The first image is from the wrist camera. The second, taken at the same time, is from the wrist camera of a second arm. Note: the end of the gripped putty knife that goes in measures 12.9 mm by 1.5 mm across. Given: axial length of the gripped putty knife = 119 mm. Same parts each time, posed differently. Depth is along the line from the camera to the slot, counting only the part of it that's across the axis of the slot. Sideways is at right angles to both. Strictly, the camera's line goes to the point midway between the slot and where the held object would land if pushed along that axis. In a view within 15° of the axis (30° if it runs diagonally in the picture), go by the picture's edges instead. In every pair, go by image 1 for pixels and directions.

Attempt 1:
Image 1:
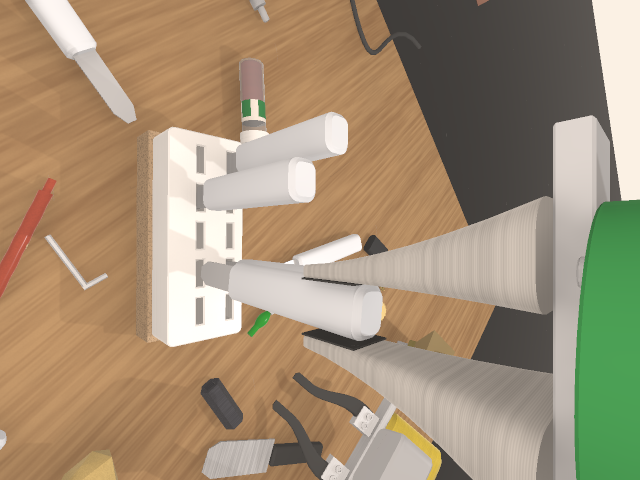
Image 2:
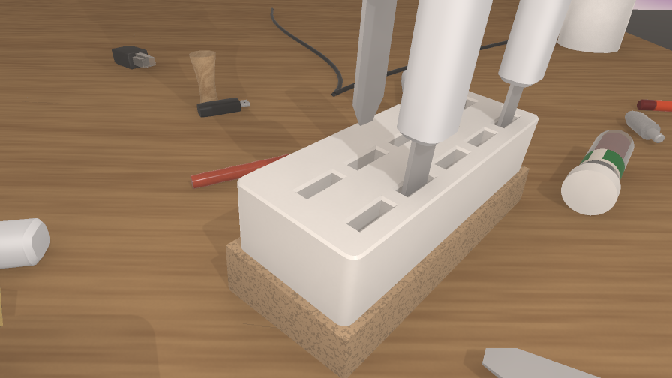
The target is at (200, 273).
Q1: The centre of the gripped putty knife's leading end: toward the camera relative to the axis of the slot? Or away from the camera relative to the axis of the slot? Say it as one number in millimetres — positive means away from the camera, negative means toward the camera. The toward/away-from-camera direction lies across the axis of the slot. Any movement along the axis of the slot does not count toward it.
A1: -4.3

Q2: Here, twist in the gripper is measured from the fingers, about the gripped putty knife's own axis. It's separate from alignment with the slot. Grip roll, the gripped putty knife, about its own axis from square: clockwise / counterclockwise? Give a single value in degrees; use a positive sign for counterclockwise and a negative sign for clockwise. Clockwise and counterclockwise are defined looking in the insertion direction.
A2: -5

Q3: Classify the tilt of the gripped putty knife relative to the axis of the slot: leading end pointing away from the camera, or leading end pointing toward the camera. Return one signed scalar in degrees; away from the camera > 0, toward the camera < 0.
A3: -1
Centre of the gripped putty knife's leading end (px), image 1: (201, 271)
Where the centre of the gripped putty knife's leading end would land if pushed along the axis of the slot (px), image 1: (194, 270)
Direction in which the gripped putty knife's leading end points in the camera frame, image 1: [-0.70, -0.04, 0.72]

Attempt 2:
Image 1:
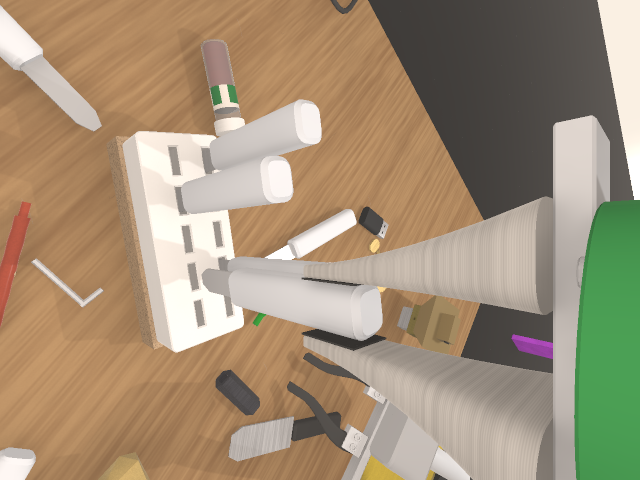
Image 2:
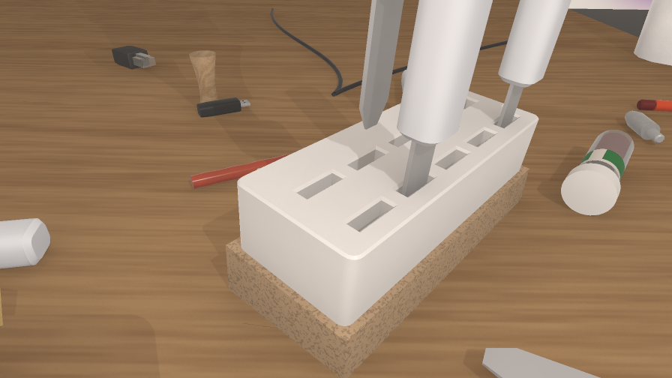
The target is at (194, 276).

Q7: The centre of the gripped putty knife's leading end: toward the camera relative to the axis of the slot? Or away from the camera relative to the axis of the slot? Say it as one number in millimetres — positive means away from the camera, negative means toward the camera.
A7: 0.1

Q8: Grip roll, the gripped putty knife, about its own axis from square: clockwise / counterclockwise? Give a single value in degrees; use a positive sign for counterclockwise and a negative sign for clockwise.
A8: 9

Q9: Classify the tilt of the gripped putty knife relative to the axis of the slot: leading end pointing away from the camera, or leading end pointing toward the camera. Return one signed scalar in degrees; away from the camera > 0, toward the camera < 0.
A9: 0
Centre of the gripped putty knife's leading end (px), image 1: (202, 278)
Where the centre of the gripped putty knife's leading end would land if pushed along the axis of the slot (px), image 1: (194, 277)
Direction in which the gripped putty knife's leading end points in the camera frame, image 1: [-0.69, 0.00, 0.72]

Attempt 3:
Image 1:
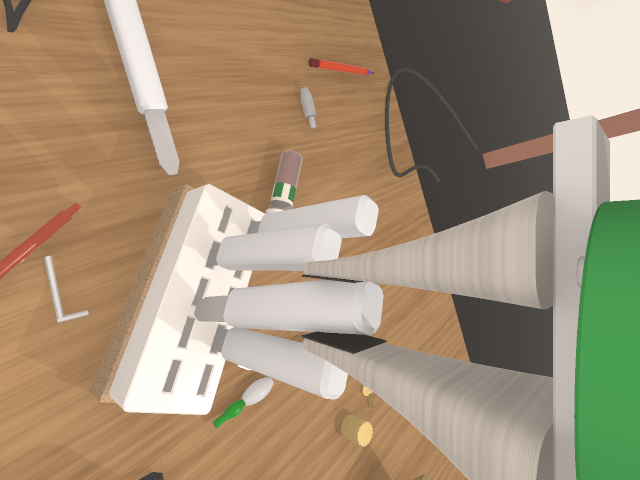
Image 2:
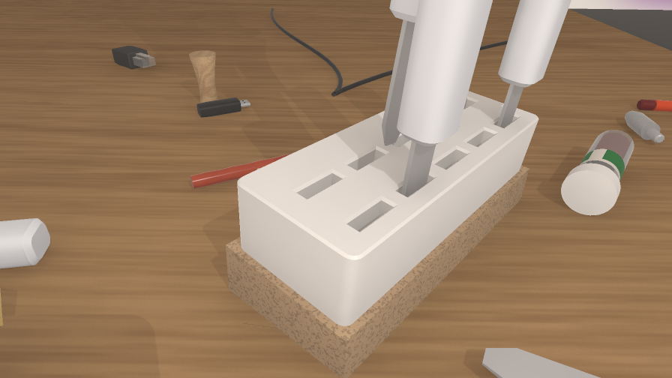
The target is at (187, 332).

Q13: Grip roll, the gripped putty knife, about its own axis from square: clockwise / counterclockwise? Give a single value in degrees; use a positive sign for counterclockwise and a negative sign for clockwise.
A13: -24
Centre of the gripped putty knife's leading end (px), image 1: (196, 309)
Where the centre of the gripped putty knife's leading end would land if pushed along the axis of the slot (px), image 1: (195, 309)
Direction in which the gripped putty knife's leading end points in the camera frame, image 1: [-0.72, 0.15, 0.68]
